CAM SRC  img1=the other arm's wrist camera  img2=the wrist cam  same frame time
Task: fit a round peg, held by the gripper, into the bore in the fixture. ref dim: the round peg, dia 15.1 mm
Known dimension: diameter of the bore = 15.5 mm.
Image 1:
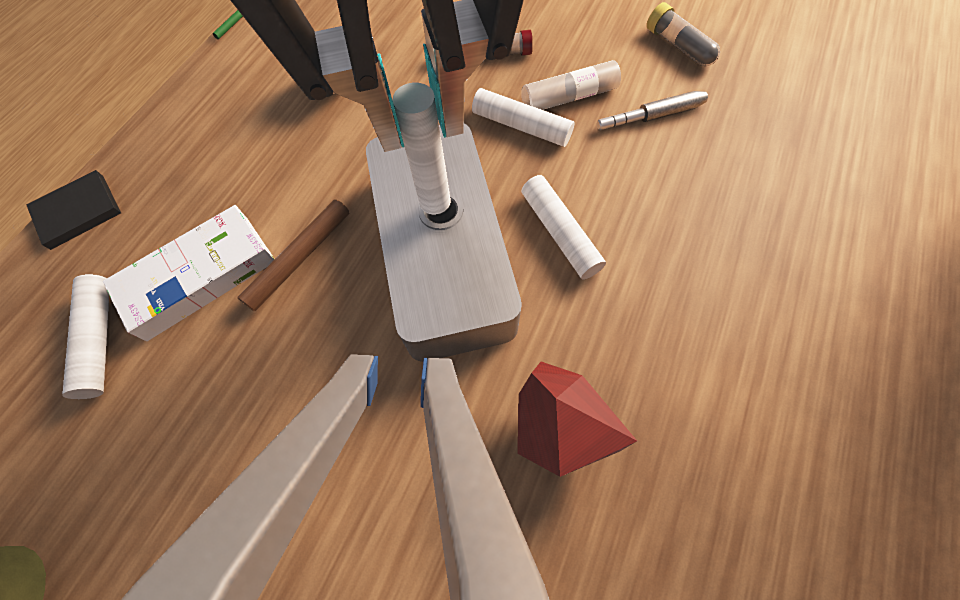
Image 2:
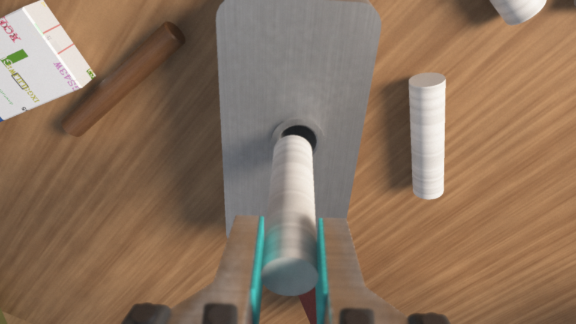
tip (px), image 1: [434, 201]
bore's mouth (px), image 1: [440, 209]
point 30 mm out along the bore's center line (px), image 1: [433, 169]
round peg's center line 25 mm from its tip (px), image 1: [427, 166]
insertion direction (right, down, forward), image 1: [0.03, 0.40, 0.92]
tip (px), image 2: [292, 151]
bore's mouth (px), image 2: [297, 142]
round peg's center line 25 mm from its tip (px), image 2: [291, 190]
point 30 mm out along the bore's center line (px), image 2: [298, 187]
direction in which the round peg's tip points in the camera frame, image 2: [0.03, -0.55, 0.84]
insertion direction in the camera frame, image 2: [0.02, -0.55, 0.83]
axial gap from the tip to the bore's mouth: 7.2 mm
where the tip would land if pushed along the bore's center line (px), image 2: [292, 142]
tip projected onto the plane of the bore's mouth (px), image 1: [436, 209]

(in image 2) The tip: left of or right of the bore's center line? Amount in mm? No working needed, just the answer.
2.0 mm left

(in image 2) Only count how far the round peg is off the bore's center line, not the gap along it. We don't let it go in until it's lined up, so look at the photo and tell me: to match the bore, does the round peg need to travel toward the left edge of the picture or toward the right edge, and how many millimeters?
Toward the right edge, 2.0 mm

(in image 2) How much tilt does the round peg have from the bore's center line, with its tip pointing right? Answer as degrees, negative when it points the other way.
0
